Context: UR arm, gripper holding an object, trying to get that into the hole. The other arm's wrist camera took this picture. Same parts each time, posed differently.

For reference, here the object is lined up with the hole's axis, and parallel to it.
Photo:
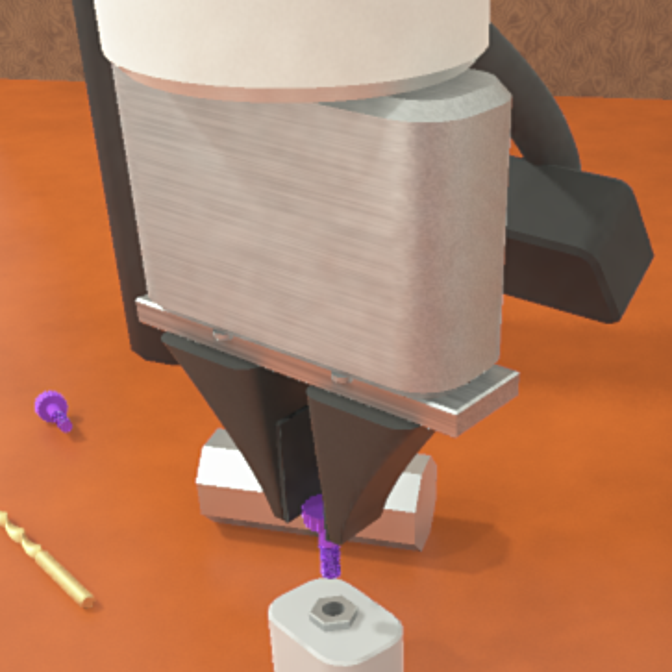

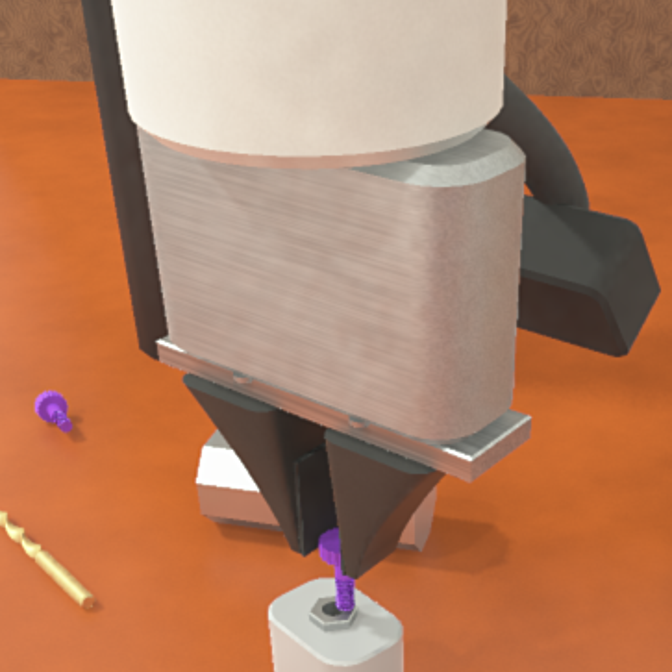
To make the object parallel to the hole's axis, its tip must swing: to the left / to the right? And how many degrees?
right, 0.4°
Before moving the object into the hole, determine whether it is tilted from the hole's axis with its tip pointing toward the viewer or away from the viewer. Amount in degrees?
toward, 1.0°
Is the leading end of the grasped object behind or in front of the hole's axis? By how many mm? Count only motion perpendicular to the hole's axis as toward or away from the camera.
0.0 mm
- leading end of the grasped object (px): [345, 605]

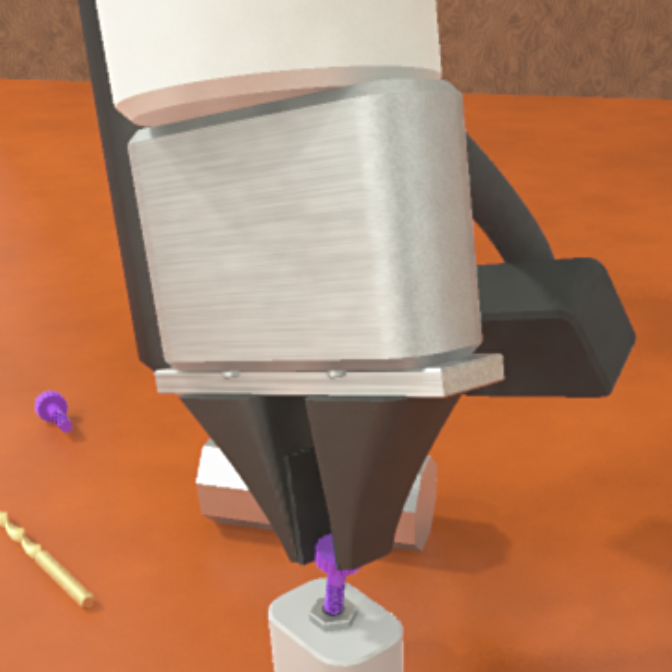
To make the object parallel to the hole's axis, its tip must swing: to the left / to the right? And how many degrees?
right, 7.2°
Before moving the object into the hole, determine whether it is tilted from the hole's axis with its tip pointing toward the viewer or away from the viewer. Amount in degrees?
away, 7.0°
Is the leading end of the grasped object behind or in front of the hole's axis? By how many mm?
0.0 mm
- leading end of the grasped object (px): [333, 607]

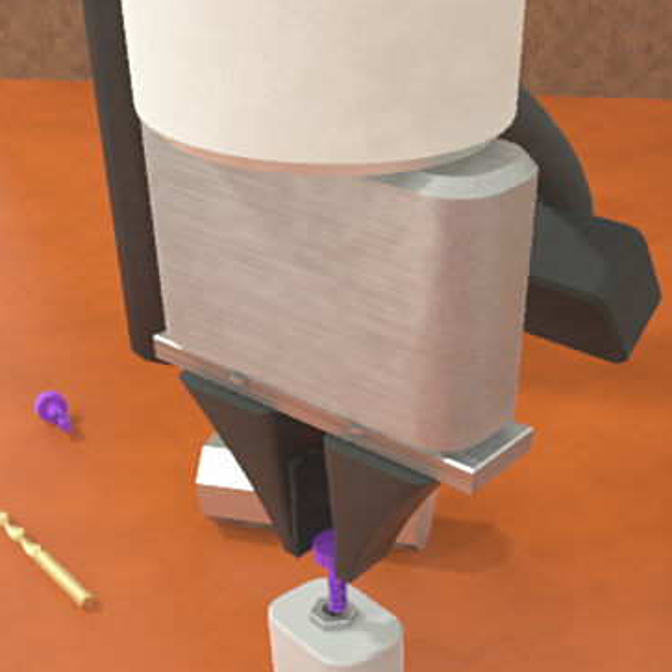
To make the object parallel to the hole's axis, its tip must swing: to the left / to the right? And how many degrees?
right, 1.7°
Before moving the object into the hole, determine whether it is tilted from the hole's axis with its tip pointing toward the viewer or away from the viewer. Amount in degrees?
away, 1.5°
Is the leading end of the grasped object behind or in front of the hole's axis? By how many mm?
in front, 1.4 mm
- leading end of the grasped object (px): [338, 606]
